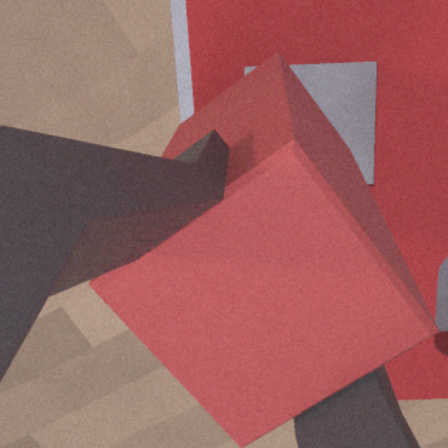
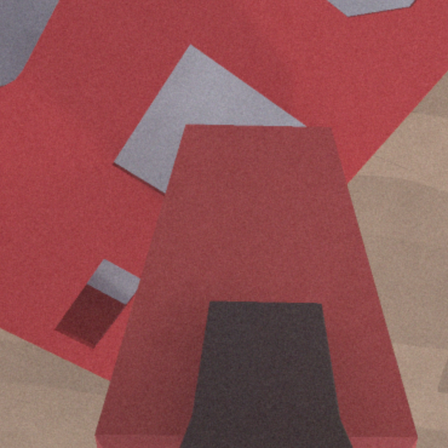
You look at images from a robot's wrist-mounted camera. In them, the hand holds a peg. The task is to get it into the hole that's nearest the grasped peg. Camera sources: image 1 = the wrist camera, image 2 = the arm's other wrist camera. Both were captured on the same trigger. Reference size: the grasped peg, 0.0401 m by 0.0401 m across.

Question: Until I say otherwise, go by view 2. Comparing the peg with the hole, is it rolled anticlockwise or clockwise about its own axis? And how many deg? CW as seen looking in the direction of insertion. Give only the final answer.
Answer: 35° anticlockwise
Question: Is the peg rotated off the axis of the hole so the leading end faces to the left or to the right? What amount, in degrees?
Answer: 1° left
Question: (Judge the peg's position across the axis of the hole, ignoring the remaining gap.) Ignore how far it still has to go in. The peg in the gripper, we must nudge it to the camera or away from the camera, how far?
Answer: To the camera, 8 mm.
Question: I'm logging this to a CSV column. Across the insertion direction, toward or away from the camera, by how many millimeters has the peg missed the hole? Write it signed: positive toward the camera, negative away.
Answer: -8
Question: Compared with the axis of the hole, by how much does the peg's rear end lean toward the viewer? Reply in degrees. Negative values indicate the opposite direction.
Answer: -1
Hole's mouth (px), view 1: (311, 128)
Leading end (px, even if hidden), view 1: (264, 136)
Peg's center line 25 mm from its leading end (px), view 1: (265, 159)
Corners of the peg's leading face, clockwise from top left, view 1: (184, 124), (277, 55), (344, 147), (253, 209)
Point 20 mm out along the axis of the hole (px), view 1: (318, 146)
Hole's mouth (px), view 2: (213, 149)
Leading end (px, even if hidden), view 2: (257, 187)
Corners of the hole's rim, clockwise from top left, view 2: (190, 44), (317, 134), (232, 238), (111, 164)
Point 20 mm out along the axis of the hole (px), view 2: (207, 179)
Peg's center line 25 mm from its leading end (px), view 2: (256, 233)
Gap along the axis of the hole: 6 mm
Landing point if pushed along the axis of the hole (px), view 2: (257, 178)
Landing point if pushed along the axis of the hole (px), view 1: (264, 130)
